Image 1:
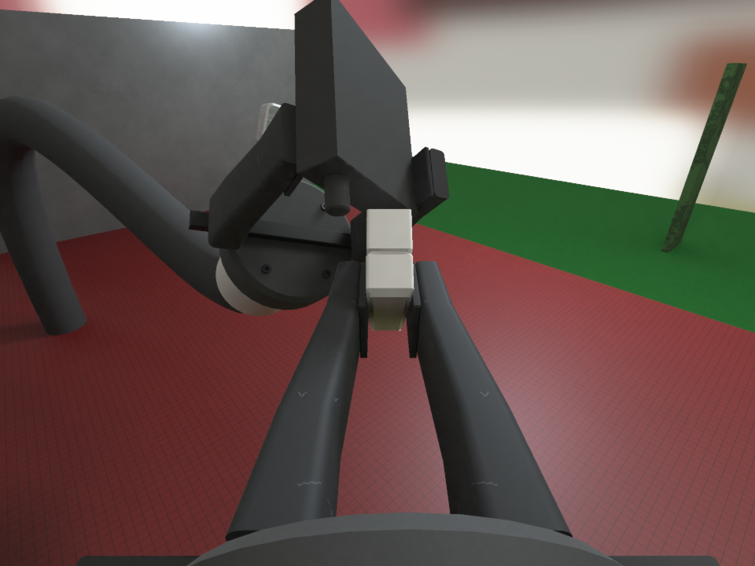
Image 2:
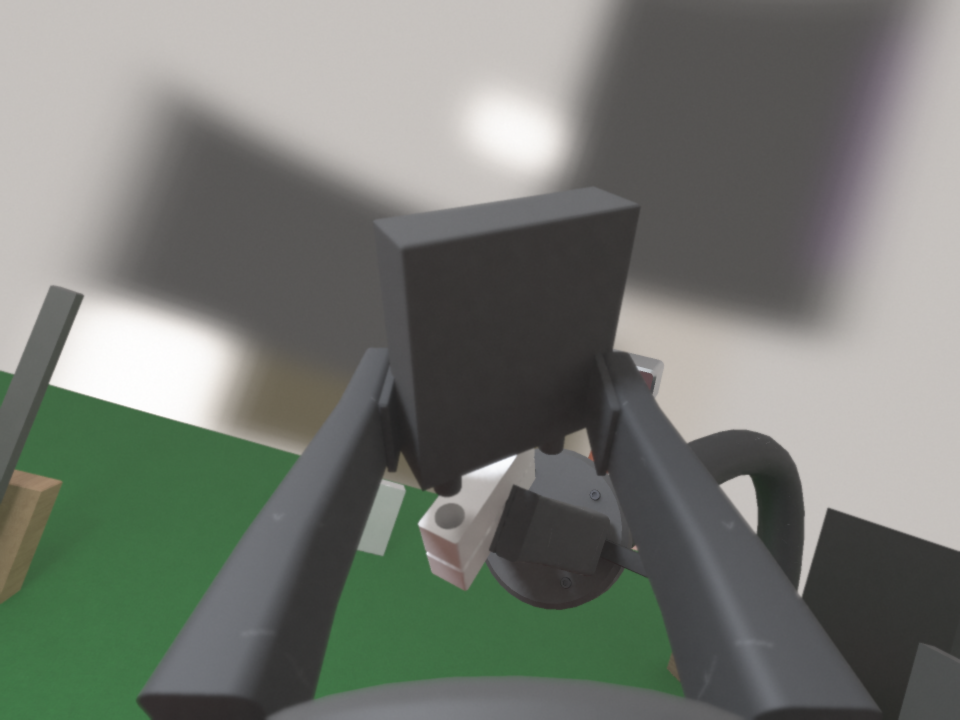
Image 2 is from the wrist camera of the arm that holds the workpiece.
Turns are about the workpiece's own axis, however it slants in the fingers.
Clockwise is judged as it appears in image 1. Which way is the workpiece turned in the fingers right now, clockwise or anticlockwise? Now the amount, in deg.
clockwise, 29°
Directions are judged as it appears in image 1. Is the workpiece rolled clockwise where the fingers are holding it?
yes
